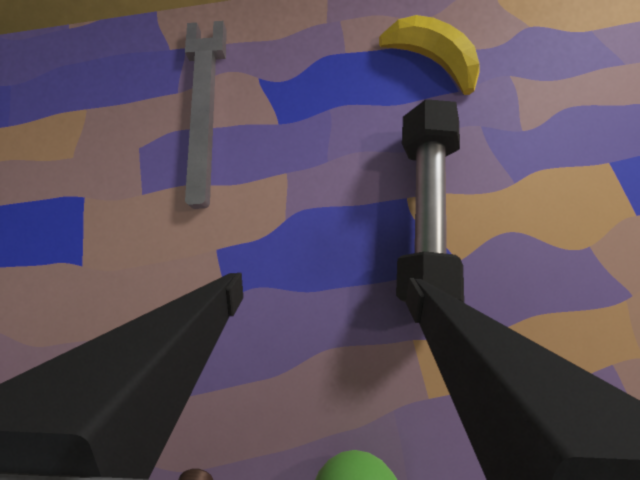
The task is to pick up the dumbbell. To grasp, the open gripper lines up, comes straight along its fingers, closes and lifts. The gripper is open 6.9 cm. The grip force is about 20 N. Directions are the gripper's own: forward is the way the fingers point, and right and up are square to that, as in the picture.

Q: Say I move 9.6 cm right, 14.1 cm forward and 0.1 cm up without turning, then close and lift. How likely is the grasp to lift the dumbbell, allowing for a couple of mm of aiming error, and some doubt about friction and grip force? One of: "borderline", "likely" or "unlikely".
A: likely

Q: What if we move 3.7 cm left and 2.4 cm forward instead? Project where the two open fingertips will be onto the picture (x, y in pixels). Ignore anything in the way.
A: [183, 259] and [319, 263]

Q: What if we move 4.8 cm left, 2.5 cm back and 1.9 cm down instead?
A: [97, 358] and [286, 365]

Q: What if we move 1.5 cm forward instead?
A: [251, 270] and [398, 274]

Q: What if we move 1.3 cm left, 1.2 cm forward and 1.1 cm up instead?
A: [220, 250] and [373, 254]

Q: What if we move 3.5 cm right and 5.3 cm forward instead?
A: [327, 244] and [443, 247]

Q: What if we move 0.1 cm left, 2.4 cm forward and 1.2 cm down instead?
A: [256, 282] and [389, 287]

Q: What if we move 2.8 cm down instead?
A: [247, 340] and [399, 346]
